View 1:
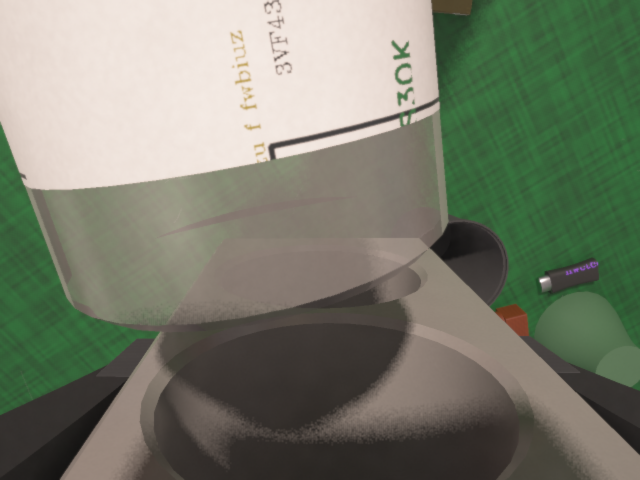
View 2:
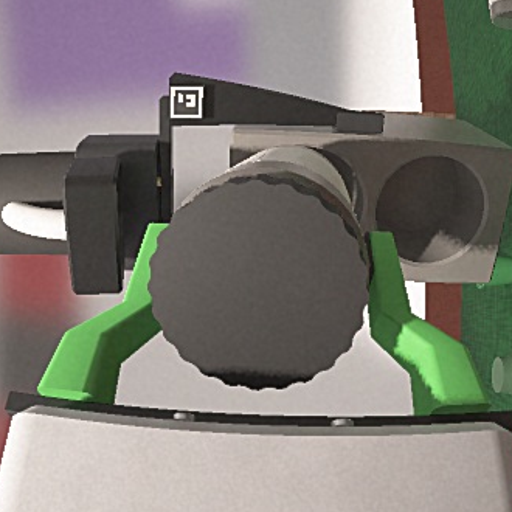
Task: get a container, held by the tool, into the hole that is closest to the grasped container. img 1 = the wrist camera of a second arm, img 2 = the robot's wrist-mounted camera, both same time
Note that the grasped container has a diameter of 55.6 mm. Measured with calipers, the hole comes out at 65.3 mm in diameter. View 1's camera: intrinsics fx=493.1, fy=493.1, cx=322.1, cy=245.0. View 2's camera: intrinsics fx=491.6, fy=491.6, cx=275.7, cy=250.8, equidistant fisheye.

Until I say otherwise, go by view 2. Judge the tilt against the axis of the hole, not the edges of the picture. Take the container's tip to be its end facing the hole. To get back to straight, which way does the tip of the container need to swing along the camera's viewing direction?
Toward the camera
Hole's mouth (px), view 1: [335, 381]

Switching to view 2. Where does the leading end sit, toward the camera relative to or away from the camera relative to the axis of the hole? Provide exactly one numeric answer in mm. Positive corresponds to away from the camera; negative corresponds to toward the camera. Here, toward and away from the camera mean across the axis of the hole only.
-13.2

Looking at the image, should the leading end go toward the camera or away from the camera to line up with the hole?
Away
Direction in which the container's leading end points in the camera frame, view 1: [0.16, 0.93, 0.33]
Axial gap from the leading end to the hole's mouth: 28.9 mm

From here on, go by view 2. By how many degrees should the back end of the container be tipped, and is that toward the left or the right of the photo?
4°, toward the right.

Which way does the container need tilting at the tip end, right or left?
Left
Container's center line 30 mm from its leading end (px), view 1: [219, 37]
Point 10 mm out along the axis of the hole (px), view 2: [305, 212]
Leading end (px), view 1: [264, 245]
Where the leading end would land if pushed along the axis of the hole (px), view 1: [268, 411]
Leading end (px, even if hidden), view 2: [289, 202]
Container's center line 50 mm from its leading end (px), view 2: [280, 225]
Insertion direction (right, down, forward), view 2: [0.01, -0.43, 0.90]
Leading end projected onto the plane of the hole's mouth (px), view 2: [288, 184]
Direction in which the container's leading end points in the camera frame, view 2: [0.09, -0.26, 0.96]
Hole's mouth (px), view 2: [304, 206]
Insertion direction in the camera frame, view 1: [-0.01, 0.97, 0.24]
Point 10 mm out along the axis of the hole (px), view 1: [335, 332]

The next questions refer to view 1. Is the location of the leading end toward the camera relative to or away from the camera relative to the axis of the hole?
Toward

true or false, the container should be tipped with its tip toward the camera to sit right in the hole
true
